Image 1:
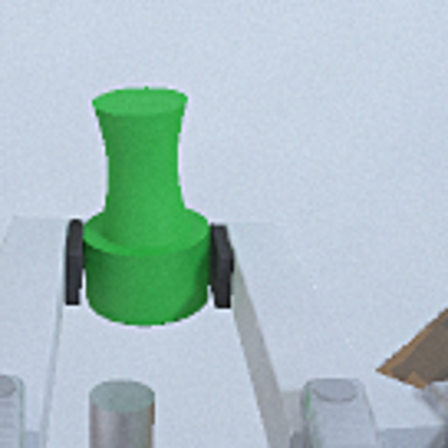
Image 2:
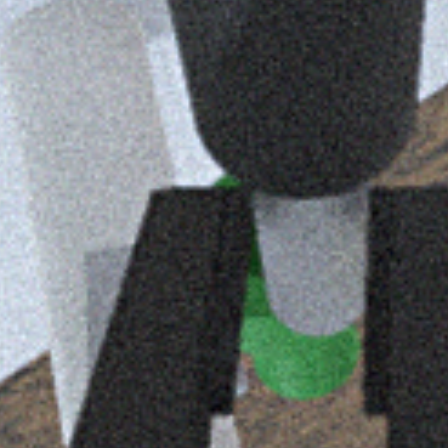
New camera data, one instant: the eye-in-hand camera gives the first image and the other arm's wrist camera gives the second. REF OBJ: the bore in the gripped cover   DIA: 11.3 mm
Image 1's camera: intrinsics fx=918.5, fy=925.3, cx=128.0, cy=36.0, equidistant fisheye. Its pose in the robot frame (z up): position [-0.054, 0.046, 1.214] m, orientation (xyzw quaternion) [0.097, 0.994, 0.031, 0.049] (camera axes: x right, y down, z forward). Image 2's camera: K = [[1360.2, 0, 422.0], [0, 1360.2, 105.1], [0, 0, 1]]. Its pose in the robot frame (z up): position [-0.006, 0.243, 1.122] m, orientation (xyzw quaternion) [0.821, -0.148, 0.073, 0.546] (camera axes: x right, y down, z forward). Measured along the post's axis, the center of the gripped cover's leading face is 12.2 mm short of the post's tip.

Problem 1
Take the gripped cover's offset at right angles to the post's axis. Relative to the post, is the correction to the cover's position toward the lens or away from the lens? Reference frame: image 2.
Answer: Toward the lens
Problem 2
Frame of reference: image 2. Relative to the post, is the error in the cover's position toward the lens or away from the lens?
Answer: Away from the lens
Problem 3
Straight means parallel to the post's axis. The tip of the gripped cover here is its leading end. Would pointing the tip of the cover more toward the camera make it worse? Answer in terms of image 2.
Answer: No
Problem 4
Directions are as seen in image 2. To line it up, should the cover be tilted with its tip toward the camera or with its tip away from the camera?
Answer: Tilt it 4° with its tip toward the camera.
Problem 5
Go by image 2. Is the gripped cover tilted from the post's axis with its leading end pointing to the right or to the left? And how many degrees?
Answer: Left, 5 degrees
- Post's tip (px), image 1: (122, 395)
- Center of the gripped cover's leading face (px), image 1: (148, 295)
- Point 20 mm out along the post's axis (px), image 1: (126, 281)
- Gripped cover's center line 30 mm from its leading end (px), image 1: (140, 124)
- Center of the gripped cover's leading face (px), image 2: (270, 233)
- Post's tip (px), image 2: (318, 287)
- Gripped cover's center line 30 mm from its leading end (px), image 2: (302, 336)
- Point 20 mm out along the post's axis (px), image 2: (322, 351)
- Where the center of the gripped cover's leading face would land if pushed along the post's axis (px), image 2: (264, 187)
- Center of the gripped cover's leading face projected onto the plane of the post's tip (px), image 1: (145, 360)
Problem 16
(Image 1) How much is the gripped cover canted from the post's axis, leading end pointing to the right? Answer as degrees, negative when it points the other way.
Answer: 4
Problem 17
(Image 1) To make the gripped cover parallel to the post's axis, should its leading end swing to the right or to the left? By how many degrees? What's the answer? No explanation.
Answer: Left, 4 degrees
